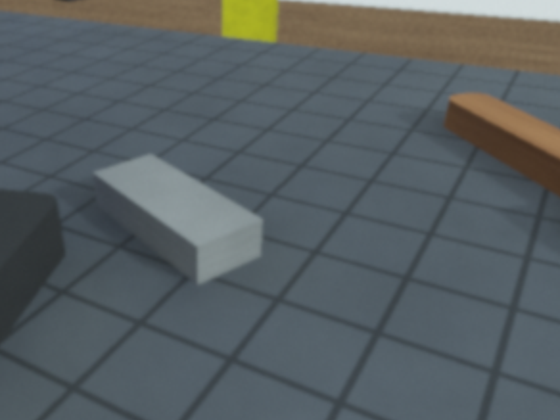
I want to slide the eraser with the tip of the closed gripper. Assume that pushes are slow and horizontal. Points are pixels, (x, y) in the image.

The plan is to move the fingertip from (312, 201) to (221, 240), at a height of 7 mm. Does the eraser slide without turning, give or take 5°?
No.
